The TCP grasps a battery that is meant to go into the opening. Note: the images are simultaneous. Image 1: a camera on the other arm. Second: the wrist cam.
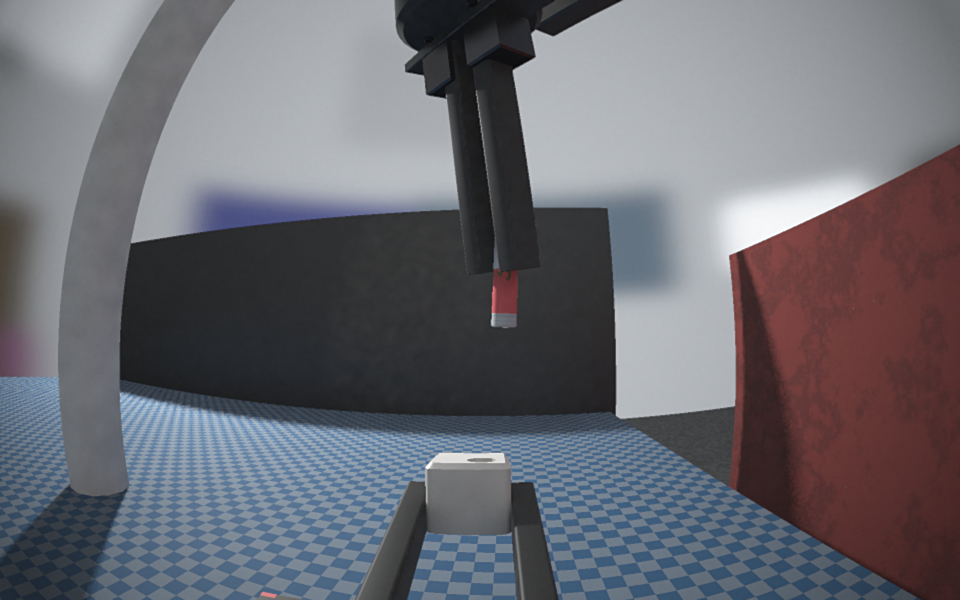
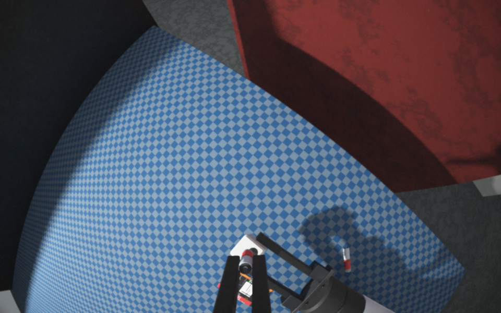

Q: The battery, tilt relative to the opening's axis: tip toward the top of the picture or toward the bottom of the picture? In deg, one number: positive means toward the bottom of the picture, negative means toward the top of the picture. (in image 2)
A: -5.2
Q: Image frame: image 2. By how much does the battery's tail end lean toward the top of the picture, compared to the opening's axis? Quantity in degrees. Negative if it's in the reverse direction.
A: -5.2
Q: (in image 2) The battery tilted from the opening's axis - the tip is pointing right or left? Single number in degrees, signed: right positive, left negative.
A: -10.8
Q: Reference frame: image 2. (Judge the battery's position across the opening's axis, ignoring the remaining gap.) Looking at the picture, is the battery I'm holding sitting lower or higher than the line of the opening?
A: higher
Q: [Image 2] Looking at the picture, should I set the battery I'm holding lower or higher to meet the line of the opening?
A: lower
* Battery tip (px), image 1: [503, 327]
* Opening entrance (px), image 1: [481, 460]
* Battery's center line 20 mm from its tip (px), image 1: [505, 280]
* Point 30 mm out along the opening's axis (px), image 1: [481, 388]
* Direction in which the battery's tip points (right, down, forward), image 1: [-0.04, 1.00, -0.06]
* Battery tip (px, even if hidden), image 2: [247, 253]
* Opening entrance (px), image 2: [253, 252]
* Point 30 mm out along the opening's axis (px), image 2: [247, 256]
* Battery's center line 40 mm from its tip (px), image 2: [245, 266]
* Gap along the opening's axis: 56.1 mm
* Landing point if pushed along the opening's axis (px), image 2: [258, 246]
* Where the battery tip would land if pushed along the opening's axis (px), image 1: [505, 459]
